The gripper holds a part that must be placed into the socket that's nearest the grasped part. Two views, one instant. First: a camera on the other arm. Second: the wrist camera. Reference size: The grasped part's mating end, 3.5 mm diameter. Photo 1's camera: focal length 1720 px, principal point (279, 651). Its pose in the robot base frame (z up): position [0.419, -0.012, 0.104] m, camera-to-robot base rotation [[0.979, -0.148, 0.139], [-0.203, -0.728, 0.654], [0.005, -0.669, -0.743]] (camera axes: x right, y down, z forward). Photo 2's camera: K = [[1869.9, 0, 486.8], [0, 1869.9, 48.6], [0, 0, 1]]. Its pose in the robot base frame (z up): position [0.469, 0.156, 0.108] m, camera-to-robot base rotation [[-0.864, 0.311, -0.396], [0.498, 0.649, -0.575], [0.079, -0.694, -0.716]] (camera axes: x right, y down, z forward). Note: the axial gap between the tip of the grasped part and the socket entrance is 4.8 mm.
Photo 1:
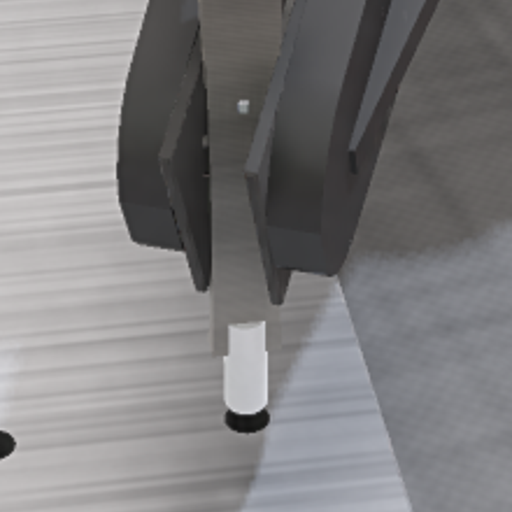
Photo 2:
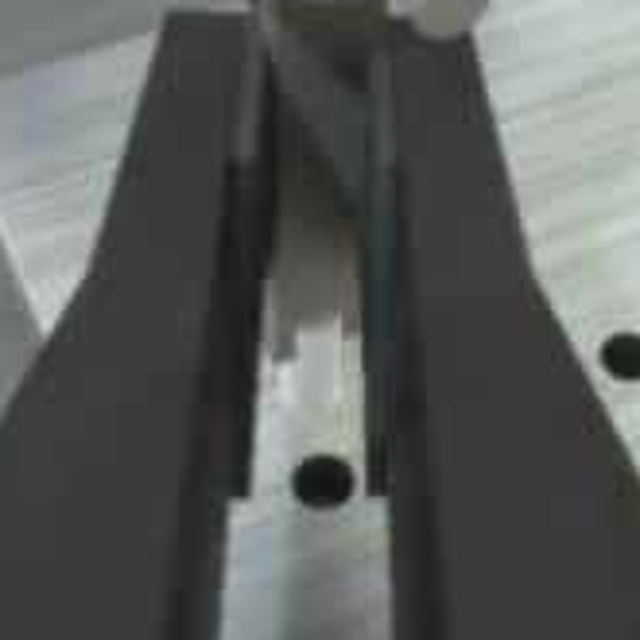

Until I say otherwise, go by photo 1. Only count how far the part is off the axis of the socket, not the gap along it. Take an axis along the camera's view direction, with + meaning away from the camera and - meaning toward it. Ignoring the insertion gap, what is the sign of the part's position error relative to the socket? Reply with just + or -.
-

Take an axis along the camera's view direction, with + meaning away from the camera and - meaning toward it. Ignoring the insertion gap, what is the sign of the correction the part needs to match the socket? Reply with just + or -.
+

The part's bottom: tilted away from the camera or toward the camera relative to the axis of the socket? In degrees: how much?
0.0°
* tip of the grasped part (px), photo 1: (246, 401)
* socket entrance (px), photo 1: (247, 418)
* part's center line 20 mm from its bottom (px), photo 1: (242, 193)
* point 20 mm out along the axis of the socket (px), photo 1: (244, 222)
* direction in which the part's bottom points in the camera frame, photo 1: [0.00, 0.67, 0.74]
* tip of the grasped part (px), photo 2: (310, 392)
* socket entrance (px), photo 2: (323, 481)
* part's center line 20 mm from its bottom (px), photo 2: (315, 181)
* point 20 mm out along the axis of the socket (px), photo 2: (329, 285)
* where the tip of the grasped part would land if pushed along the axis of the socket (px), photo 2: (309, 435)
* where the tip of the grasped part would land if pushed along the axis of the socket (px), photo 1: (246, 444)

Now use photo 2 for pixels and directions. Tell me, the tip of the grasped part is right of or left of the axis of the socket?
left
